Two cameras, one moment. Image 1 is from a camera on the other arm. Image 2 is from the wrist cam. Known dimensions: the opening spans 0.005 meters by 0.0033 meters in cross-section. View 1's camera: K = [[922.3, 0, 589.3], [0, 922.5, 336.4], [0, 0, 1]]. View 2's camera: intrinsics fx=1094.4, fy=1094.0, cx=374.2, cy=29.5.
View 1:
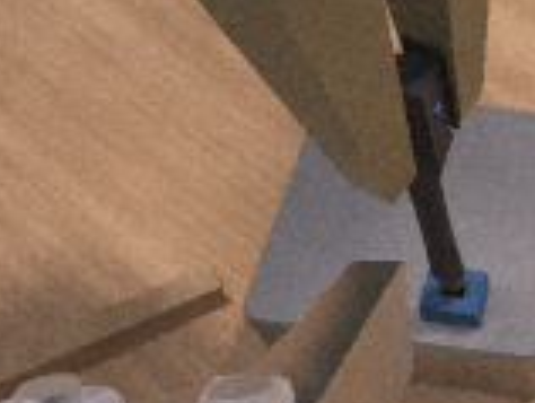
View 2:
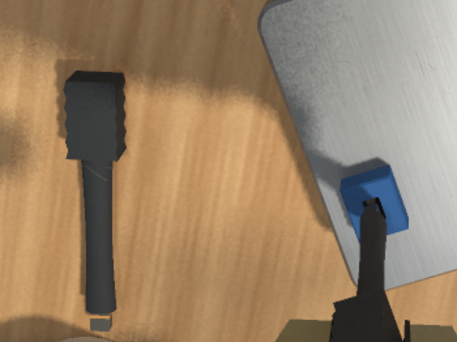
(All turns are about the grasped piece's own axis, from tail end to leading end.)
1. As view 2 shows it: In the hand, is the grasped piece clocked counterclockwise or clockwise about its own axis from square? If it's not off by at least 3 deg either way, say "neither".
Counterclockwise
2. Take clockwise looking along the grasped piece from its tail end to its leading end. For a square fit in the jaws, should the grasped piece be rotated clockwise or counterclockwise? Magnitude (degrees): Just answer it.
Clockwise, 21 deg
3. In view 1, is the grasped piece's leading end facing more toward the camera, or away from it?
Away
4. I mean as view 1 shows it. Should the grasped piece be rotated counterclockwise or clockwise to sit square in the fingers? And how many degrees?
Clockwise, 21 deg
